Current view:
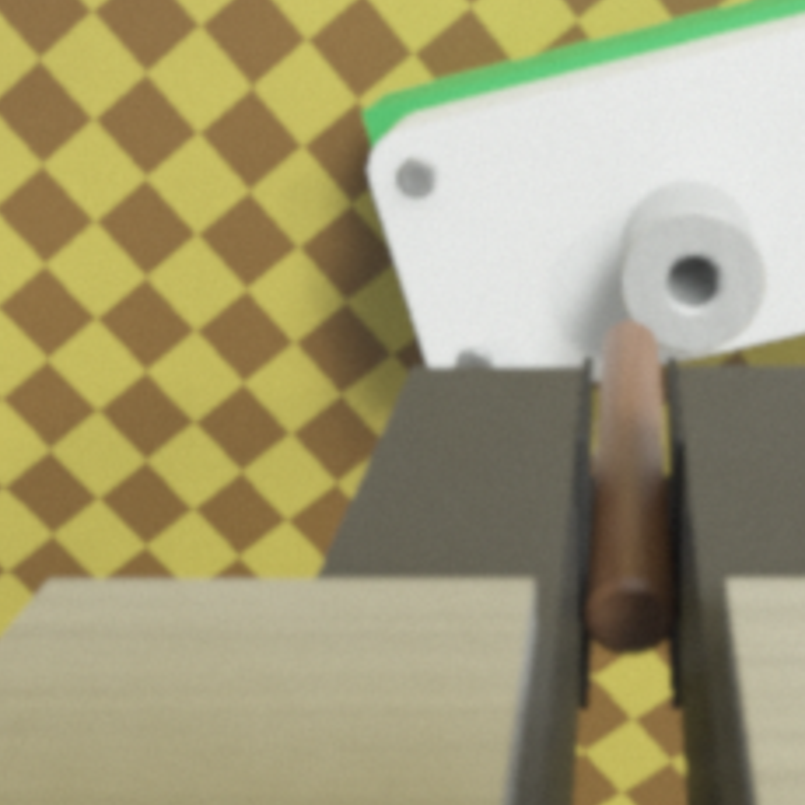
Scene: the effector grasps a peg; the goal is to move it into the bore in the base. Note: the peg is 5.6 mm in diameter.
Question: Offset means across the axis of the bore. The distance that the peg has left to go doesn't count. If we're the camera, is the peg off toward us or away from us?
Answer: away from us

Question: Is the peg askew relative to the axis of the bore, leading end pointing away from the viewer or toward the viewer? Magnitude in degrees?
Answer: 0°

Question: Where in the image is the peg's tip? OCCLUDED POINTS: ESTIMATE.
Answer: (630, 346)

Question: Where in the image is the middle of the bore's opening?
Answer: (693, 283)

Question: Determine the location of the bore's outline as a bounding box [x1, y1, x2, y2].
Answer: [666, 256, 720, 309]

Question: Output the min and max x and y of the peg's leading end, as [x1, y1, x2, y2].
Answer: [607, 324, 652, 367]

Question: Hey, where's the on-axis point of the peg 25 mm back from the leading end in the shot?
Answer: (630, 435)

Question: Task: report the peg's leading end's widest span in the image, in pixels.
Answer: 45

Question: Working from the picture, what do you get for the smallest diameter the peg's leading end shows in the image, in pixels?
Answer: 43

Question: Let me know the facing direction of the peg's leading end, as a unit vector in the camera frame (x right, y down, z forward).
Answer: [0.00, -0.37, 0.93]

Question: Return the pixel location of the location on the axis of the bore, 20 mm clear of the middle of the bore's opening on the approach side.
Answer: (702, 337)

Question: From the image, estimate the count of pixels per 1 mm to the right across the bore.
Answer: 9.3

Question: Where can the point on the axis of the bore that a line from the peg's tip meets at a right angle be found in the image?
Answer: (698, 314)

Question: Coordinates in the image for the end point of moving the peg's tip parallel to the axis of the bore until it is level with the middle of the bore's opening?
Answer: (630, 312)

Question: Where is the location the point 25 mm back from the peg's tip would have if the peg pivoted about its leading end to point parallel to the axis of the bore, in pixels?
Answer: (630, 435)
